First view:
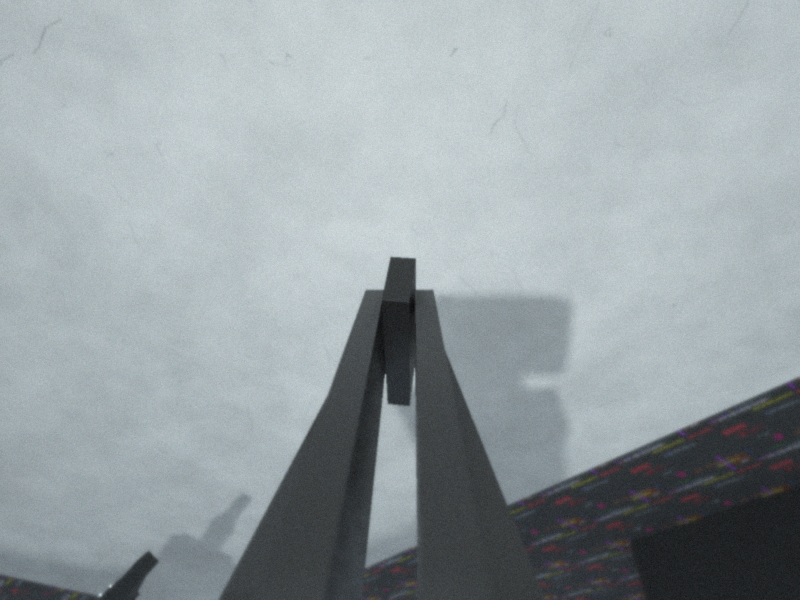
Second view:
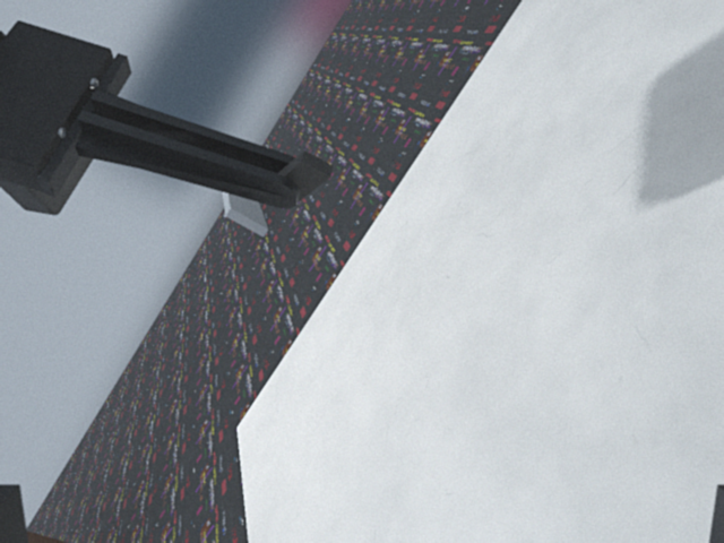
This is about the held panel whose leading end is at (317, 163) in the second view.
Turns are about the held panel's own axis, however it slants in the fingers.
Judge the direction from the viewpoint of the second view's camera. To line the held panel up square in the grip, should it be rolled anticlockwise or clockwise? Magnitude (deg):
Clockwise, 6°
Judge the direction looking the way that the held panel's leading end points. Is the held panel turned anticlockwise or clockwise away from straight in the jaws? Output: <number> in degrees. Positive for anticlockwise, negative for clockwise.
-6
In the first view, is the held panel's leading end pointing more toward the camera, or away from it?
Away
